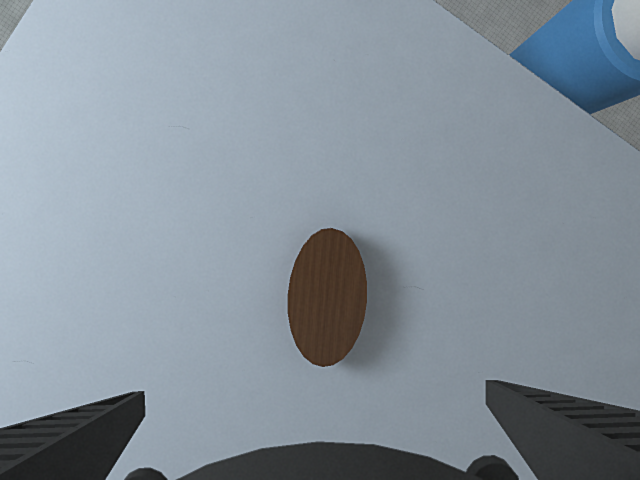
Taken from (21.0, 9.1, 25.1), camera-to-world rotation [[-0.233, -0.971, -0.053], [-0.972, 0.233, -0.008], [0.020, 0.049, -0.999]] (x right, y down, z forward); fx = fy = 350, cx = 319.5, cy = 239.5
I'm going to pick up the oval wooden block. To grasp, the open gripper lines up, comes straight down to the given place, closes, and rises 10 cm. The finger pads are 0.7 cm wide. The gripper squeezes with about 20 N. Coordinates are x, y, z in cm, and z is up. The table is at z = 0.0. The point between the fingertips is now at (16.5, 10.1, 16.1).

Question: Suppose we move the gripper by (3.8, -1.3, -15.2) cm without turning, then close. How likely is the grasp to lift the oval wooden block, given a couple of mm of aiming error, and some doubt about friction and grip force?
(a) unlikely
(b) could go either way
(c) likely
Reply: b
